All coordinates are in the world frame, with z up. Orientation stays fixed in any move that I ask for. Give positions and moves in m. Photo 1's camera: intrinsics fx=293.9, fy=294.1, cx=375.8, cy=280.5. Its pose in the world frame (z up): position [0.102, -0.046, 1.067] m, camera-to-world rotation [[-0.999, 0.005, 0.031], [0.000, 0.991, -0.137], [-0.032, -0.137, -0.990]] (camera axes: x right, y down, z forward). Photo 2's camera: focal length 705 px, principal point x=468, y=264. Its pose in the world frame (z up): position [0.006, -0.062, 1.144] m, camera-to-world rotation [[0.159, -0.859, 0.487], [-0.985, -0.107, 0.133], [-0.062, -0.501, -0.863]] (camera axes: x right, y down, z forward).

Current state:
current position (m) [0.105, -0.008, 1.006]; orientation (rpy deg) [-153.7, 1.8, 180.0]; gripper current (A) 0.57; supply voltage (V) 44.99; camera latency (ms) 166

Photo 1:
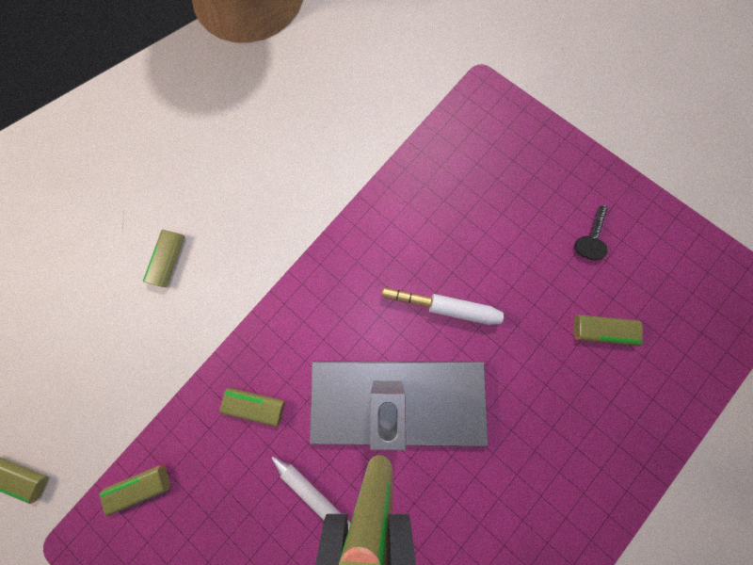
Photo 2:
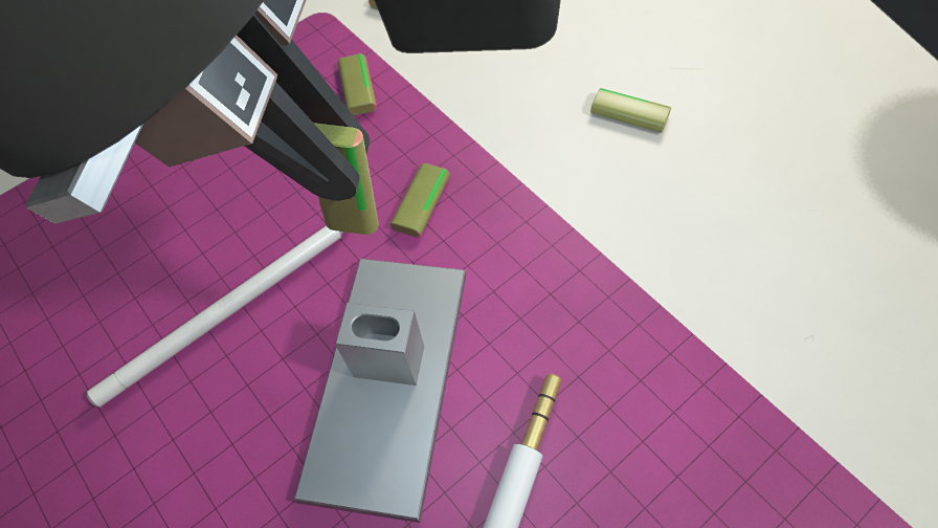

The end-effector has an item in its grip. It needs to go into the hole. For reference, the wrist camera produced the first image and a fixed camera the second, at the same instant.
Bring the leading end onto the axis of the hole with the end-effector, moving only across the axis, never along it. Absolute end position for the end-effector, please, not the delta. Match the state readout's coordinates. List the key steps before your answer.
Now at [0.105, -0.008, 1.006]
Move by [-0.003, 0.004, 0.000]
x: 0.105 - 0.003 = 0.102
y: -0.008 + 0.004 = -0.004
z: 1.006 + 0.000 = 1.006
Answer: [0.102, -0.004, 1.006]
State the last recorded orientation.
[-153.7, 1.8, 180.0]
